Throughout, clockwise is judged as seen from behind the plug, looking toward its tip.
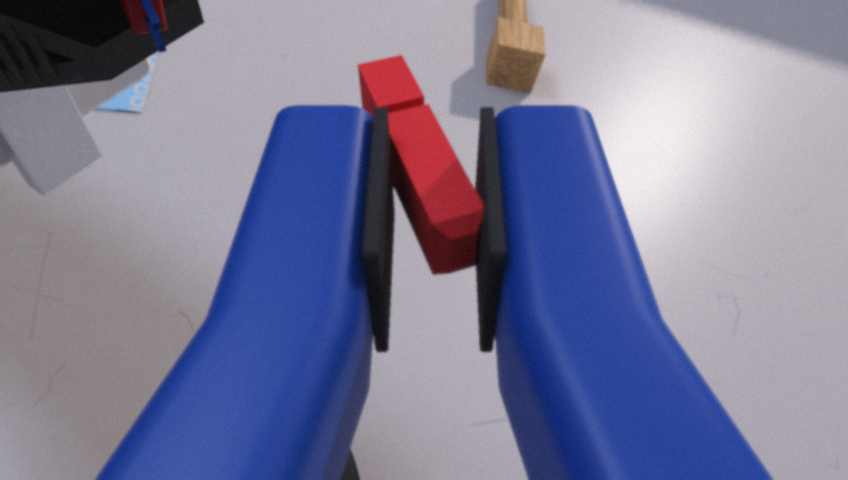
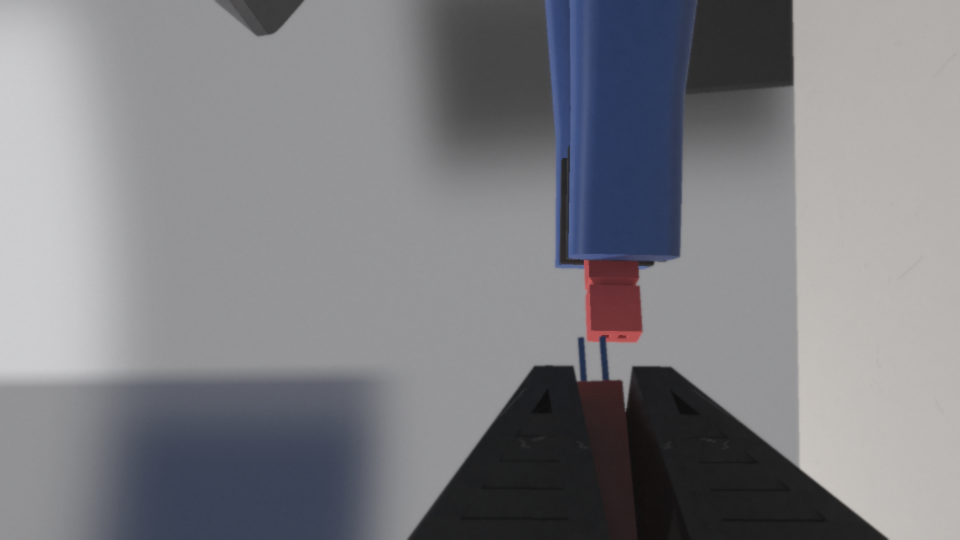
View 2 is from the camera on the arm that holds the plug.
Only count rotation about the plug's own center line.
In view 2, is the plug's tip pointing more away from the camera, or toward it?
Away
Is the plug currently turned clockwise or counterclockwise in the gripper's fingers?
Counterclockwise
